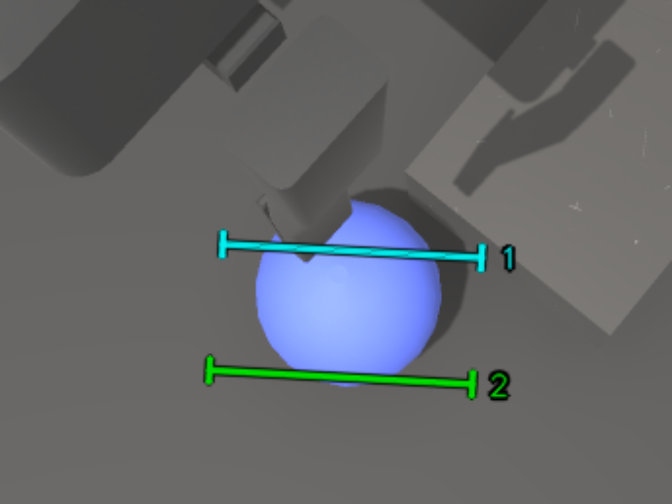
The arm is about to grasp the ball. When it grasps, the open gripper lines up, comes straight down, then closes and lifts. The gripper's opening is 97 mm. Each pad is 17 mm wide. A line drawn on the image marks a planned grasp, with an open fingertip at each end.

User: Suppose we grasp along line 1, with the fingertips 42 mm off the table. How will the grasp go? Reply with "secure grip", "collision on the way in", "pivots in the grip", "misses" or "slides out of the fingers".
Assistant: secure grip
